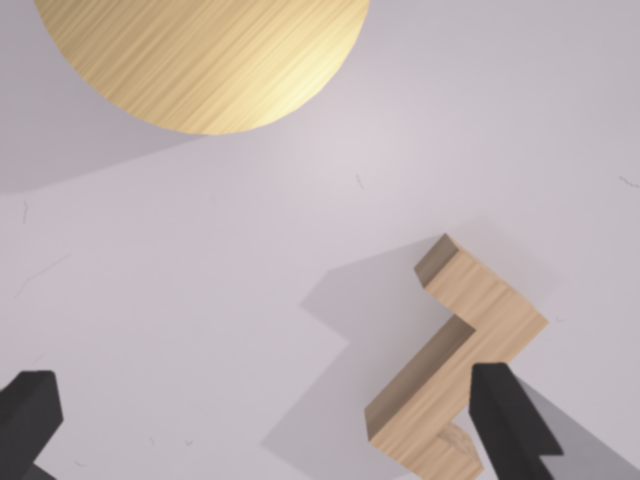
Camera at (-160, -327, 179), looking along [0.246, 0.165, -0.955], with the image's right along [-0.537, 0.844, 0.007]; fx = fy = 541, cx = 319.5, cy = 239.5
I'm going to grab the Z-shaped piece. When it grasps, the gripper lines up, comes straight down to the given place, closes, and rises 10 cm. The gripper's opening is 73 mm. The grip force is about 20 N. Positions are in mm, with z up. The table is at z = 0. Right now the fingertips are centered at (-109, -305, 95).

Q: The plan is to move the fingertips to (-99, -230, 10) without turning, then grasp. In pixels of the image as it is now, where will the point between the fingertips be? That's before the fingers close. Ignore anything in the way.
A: (456, 377)

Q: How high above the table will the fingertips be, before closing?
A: 10 mm

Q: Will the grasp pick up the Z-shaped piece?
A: Yes.

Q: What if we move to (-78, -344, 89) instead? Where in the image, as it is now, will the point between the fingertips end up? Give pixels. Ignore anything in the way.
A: (9, 401)
